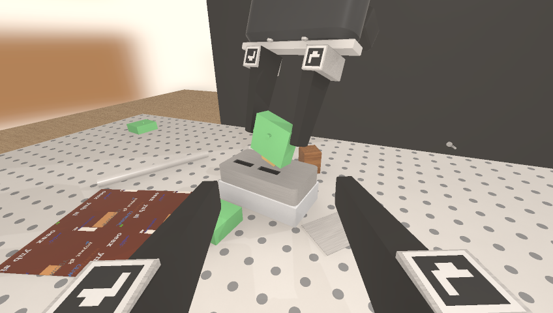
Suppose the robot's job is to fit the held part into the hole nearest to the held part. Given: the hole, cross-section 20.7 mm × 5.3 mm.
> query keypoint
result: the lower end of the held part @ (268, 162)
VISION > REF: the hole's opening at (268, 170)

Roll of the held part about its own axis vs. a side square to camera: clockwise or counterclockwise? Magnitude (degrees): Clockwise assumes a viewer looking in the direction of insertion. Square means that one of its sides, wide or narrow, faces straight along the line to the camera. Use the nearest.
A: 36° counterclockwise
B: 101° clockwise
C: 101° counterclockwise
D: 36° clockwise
D
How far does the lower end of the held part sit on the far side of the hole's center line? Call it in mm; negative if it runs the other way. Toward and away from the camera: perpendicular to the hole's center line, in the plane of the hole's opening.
+2.7
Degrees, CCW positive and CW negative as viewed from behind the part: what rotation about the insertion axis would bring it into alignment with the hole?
9°
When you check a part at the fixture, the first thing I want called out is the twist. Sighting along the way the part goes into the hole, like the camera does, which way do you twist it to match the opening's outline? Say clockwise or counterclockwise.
counterclockwise
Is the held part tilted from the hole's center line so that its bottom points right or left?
left
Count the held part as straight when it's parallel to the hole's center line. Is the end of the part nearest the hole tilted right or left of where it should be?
left
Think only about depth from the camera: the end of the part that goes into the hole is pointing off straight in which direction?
Away from the camera
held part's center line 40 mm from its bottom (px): (277, 123)
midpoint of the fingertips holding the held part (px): (274, 138)
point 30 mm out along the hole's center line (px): (267, 140)
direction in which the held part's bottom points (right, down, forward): [-0.21, 0.82, 0.54]
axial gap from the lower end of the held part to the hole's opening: 7.3 mm
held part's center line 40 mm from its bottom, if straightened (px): (267, 120)
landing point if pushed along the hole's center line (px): (268, 169)
